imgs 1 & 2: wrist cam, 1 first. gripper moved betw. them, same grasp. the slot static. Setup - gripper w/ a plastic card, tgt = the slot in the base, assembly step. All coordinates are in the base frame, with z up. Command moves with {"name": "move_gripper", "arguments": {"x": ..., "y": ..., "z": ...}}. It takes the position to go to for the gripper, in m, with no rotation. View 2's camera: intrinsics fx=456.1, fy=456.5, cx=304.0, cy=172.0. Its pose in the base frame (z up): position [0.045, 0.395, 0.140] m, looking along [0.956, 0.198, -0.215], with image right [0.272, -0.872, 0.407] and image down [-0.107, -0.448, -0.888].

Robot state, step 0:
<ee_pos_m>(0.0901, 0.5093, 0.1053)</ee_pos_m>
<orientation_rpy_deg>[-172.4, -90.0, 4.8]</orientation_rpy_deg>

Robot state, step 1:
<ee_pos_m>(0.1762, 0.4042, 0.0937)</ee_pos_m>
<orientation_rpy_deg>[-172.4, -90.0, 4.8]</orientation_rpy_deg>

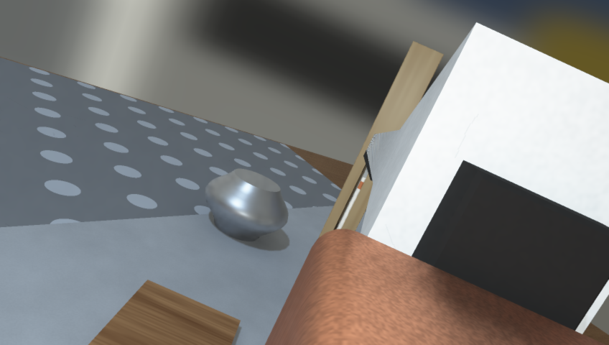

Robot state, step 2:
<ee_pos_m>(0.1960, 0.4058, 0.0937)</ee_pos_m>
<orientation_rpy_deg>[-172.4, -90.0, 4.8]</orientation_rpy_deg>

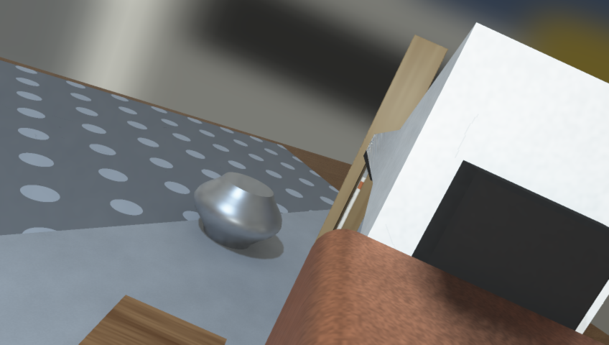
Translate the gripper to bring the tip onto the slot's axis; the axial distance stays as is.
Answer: {"name": "move_gripper", "arguments": {"x": 0.1960, "y": 0.4064, "z": 0.0937}}
